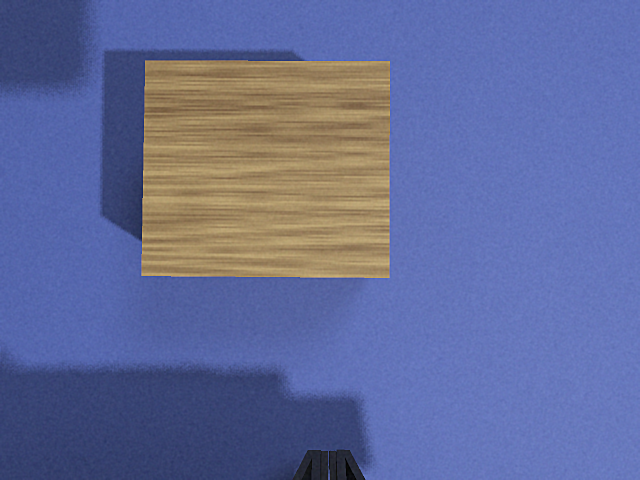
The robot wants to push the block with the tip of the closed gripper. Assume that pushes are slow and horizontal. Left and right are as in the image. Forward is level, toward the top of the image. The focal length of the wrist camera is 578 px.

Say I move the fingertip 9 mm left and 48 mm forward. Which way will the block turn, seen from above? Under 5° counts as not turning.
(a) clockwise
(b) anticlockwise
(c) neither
c

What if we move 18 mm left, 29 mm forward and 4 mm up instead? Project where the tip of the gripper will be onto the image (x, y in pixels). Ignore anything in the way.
[239, 322]

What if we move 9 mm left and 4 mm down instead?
[286, 452]
